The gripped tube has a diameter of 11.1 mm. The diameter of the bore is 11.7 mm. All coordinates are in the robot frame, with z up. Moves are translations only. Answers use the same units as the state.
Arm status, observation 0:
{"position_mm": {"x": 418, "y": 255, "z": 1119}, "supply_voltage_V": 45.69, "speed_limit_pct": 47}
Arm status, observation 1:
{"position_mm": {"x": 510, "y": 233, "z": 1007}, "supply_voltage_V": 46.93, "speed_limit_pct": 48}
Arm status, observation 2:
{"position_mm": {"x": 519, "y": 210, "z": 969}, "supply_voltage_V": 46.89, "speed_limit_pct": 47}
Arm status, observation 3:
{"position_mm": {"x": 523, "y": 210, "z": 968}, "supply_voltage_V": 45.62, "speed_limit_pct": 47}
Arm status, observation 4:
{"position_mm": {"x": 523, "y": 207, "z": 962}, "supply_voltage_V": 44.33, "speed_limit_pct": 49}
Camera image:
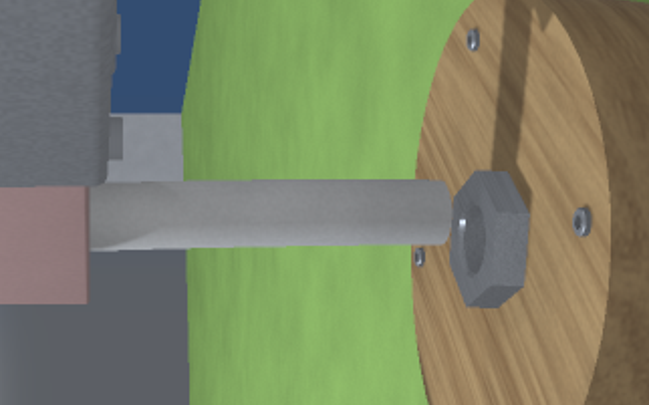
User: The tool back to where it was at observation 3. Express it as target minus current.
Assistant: {"x": 0, "y": 3, "z": 6}
